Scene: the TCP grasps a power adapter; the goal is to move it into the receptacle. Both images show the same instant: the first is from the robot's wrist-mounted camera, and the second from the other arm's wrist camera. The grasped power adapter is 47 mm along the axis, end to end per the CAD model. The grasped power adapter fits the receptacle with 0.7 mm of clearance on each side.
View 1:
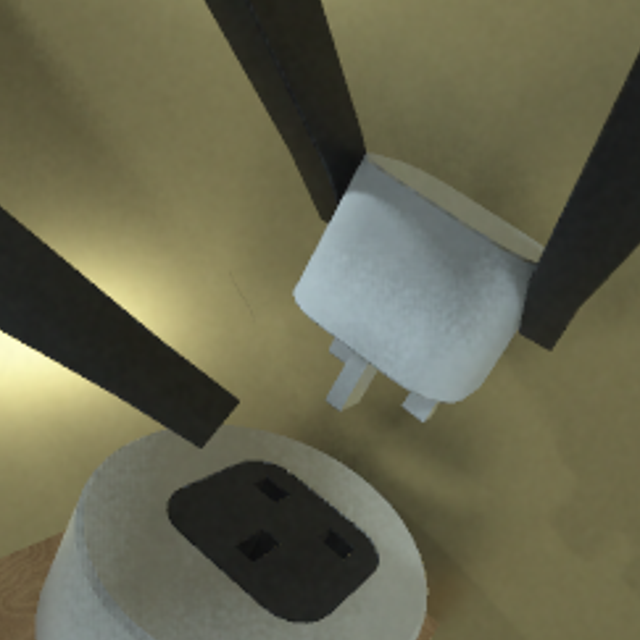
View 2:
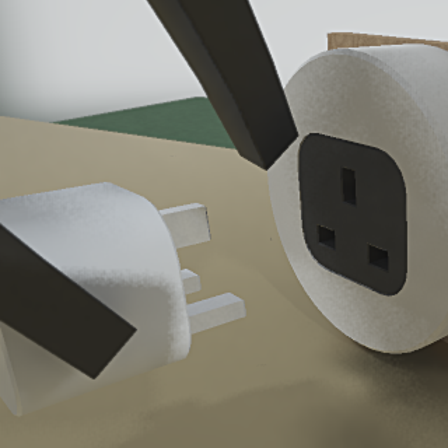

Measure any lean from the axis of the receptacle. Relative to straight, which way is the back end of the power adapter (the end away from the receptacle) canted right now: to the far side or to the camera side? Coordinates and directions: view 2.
Far side

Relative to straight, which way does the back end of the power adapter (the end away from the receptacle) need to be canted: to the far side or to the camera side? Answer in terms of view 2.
Camera side

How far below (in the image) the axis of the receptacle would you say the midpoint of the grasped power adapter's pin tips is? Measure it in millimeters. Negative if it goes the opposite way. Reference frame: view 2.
0.2

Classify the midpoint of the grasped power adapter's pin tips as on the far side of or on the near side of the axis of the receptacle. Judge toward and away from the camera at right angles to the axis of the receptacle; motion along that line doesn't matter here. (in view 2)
far side

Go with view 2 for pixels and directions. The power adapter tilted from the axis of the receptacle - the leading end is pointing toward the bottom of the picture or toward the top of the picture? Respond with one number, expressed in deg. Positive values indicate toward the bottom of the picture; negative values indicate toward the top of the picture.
1.0

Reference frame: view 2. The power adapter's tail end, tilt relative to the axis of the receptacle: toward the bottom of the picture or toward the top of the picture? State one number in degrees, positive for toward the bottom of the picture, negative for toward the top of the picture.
-1.0

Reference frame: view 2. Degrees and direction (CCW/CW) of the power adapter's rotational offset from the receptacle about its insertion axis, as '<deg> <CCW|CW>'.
2.7 CCW

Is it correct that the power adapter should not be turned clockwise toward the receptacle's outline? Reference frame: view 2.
No
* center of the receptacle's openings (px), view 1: (279, 530)
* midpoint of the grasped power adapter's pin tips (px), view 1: (358, 394)
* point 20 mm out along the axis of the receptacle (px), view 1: (314, 463)
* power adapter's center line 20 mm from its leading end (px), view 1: (402, 319)
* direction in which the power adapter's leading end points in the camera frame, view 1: [-0.50, 0.82, 0.26]
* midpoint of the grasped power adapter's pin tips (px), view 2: (210, 252)
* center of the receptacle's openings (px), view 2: (349, 213)
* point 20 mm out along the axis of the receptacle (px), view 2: (286, 231)
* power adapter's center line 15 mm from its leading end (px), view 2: (145, 269)
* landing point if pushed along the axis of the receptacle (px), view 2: (346, 215)
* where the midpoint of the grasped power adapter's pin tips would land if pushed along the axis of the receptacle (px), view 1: (285, 533)

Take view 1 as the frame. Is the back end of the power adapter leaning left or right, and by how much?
Right, 2.4°
